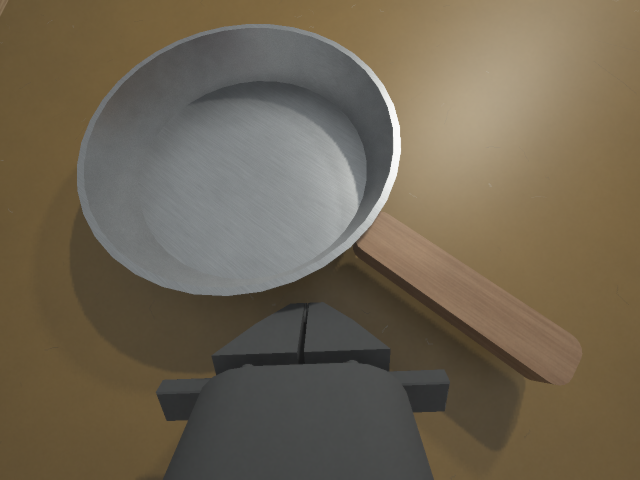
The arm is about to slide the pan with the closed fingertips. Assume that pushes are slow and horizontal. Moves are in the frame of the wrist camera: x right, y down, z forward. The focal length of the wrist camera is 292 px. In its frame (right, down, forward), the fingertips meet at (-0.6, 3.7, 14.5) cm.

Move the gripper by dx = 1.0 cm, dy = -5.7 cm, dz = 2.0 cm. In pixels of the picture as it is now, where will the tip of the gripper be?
(327, 205)

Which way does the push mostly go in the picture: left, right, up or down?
up

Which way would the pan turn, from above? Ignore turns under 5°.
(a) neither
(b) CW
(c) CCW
c

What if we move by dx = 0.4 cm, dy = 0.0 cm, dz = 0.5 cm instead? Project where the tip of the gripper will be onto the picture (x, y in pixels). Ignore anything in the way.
(315, 312)

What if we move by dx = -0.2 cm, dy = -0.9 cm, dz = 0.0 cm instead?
(303, 295)

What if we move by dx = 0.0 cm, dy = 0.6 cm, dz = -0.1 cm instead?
(307, 328)

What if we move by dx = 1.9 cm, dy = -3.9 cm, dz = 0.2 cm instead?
(345, 237)
